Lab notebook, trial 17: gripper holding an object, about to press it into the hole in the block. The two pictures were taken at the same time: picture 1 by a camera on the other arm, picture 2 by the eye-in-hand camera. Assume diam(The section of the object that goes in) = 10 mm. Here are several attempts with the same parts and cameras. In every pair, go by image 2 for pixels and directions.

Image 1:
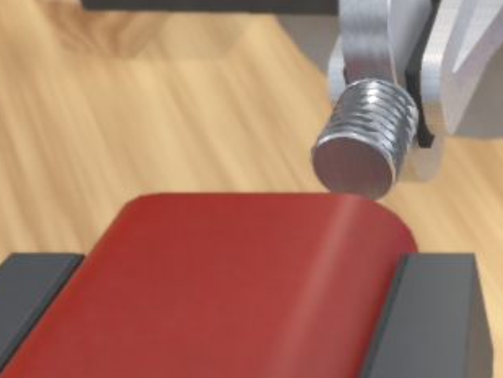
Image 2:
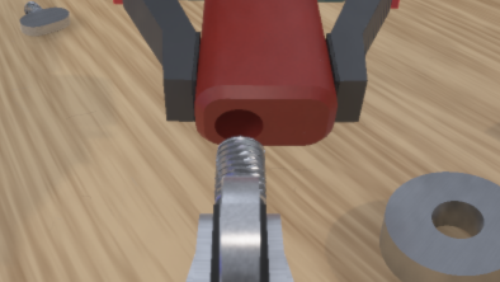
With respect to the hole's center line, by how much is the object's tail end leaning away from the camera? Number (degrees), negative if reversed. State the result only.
0

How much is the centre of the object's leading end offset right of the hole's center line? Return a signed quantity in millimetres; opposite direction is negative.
+0.4
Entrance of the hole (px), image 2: (238,126)

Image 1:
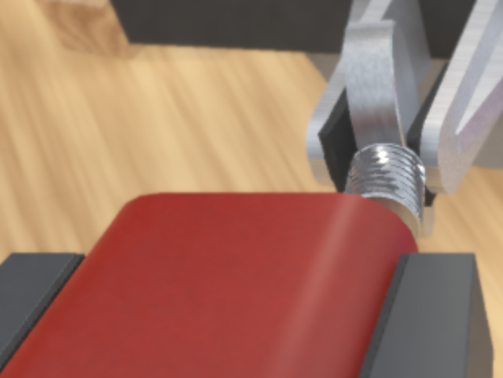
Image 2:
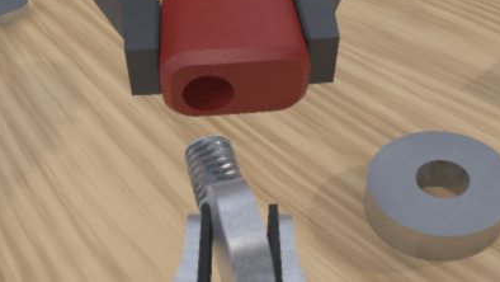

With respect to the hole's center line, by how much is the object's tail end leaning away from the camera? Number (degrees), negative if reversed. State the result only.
+3

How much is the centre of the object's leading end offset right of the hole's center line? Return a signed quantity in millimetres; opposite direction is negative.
-1.0
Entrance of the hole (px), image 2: (208,94)
